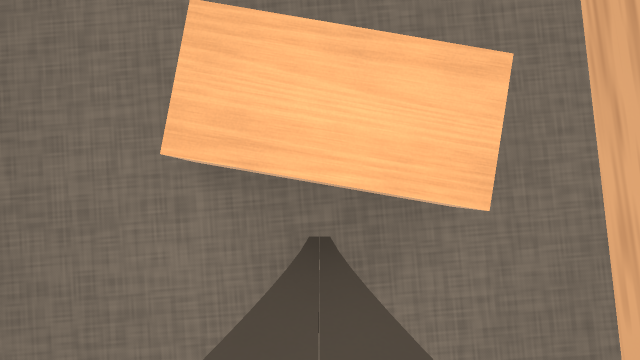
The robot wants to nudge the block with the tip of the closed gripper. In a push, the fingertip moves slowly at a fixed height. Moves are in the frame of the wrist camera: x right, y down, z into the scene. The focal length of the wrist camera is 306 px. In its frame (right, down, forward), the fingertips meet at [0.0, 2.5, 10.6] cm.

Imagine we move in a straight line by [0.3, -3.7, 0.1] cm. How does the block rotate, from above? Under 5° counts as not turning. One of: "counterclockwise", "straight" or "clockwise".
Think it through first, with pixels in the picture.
The push goes from [319, 252] to [329, 146].
In the picture, it goes mostly up.
The center of mass is at [335, 114]. Projected to the push's height, it's at [334, 118].
The push's line passes through the center of mass.
Pushing up, through the center of mass, slides it with almost no turn.
Answer: straight
